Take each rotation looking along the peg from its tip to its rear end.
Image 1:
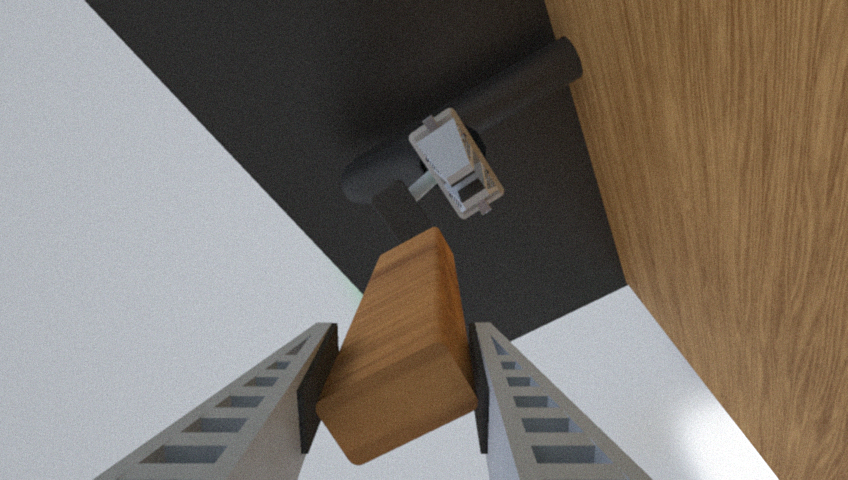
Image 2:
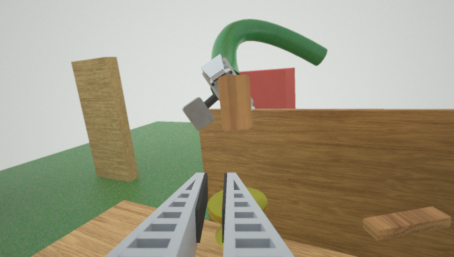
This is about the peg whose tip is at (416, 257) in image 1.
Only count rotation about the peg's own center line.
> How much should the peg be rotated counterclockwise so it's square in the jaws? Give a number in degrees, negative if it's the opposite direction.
29
